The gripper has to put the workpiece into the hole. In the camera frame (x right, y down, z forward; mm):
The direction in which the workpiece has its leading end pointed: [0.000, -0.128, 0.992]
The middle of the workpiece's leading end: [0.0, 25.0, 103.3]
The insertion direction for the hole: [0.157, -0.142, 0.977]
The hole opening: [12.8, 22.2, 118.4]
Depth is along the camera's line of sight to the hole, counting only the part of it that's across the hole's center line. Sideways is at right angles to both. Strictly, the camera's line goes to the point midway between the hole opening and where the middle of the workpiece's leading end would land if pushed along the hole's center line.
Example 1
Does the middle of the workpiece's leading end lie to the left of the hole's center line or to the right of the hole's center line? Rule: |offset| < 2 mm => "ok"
left
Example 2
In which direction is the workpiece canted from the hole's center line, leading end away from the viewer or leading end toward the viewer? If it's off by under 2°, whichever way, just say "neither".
away
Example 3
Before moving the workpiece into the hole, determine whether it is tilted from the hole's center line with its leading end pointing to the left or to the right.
left
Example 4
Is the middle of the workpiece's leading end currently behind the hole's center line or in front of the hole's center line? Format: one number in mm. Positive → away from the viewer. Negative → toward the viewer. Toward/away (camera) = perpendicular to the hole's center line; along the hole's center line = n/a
3
